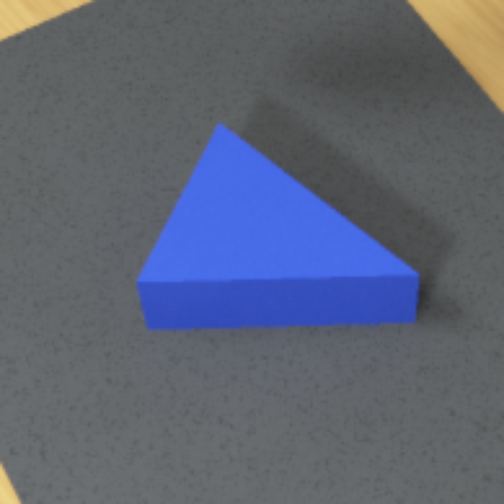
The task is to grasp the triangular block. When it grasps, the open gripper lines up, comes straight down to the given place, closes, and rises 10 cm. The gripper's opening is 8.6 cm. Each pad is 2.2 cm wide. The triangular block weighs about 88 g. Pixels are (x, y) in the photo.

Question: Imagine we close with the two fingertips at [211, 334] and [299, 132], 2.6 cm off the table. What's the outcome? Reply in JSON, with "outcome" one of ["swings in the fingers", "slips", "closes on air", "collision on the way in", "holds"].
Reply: {"outcome": "holds"}
